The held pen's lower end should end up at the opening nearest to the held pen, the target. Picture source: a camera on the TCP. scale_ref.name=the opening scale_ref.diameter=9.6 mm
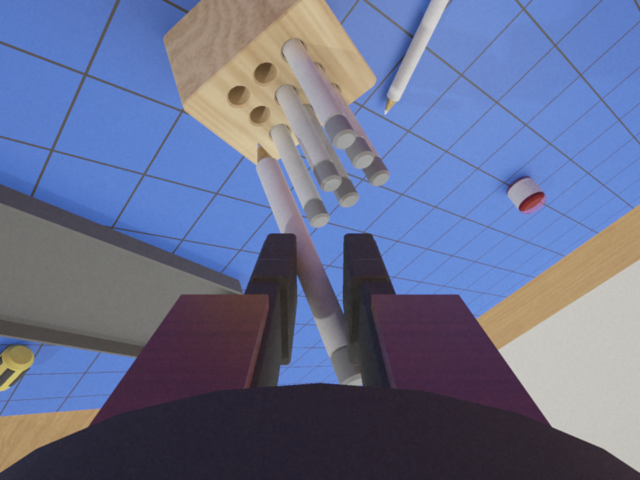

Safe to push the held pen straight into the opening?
Yes. It's lined up and straight, so push it straight in.
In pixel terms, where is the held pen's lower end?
(258, 143)
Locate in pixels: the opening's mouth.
(239, 96)
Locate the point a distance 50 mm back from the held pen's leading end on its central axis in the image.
(299, 244)
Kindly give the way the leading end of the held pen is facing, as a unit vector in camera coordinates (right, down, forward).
[-0.34, -0.76, 0.55]
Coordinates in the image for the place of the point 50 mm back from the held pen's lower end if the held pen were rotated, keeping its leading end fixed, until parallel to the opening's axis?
(299, 244)
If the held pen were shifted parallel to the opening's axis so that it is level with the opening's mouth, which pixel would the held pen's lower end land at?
(238, 96)
